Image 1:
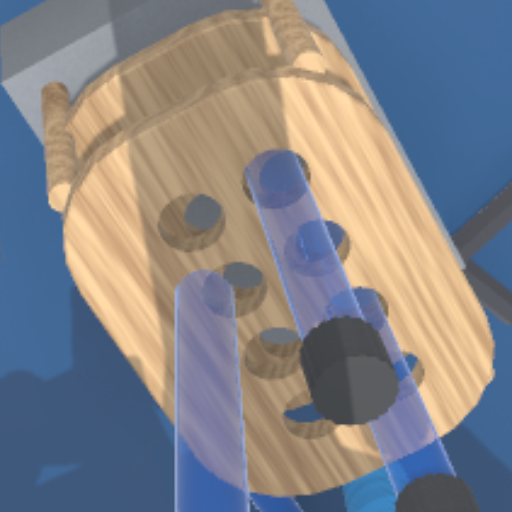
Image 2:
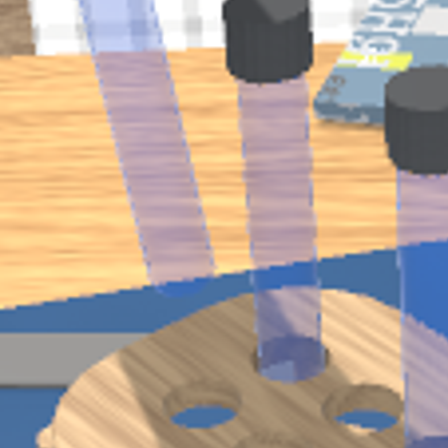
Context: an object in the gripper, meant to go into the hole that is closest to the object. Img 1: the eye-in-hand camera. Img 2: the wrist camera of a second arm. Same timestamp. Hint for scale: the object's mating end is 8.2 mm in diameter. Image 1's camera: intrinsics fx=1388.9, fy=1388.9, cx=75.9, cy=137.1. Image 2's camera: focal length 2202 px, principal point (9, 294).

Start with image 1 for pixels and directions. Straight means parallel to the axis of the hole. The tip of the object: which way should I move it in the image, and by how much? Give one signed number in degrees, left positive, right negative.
6.2°
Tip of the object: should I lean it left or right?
Left.
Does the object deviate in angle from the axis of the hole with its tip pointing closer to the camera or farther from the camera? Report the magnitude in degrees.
Farther, 2.3°
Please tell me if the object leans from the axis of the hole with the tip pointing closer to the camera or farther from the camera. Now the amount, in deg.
Farther, 2.3°
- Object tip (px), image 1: (204, 293)
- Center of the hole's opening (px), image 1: (191, 222)
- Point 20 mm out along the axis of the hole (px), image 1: (210, 297)
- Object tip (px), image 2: (183, 279)
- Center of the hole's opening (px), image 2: (202, 403)
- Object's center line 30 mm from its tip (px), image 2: (131, 65)
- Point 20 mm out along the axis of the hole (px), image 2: (189, 272)
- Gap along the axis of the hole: 19 mm
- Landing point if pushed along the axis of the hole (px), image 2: (196, 403)
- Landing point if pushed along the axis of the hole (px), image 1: (187, 222)
